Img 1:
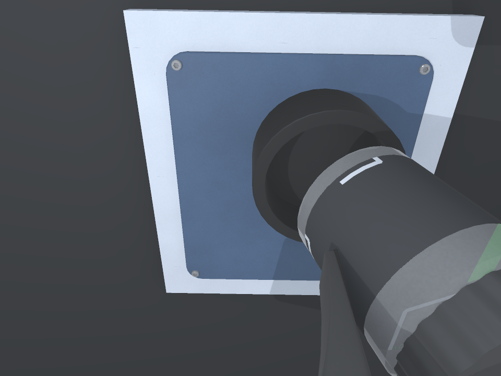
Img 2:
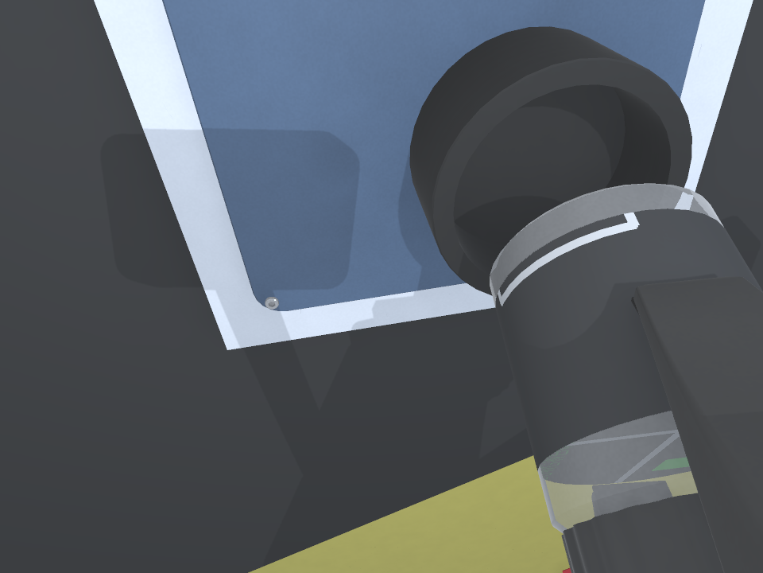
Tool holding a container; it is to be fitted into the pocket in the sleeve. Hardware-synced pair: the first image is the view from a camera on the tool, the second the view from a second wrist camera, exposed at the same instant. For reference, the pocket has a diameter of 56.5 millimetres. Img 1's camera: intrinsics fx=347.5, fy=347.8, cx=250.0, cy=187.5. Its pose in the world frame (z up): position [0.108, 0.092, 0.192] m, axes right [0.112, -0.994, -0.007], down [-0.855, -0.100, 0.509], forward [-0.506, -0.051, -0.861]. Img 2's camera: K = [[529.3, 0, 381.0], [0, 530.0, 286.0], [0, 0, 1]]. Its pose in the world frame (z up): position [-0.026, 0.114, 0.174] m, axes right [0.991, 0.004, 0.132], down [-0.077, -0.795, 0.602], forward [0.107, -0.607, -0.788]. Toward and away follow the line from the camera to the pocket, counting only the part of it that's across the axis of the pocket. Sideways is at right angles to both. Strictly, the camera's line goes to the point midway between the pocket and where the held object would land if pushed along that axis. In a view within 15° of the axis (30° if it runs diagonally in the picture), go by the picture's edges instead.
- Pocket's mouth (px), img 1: (329, 185)
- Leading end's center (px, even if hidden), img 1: (354, 202)
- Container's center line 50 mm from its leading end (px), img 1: (451, 303)
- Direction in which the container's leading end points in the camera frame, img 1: [-0.31, -0.53, 0.79]
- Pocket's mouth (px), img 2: (561, 197)
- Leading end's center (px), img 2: (594, 254)
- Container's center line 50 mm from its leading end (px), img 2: (681, 467)
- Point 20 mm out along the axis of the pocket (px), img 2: (597, 239)
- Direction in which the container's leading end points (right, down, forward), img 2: [-0.10, -0.83, 0.56]
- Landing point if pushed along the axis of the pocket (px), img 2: (565, 219)
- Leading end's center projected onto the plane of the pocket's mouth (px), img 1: (345, 181)
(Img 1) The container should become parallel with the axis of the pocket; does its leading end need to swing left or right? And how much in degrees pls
Right, 15 degrees
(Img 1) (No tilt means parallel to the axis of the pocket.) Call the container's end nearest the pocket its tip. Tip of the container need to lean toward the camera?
No
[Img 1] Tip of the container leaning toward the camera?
Yes
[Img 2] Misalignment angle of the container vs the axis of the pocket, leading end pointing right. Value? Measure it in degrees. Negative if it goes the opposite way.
14
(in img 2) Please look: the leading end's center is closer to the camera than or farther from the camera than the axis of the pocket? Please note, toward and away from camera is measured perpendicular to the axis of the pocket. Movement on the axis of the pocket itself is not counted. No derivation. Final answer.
Farther
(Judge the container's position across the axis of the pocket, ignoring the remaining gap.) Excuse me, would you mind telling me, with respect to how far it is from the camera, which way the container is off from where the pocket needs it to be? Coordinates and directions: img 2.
Too far from the camera
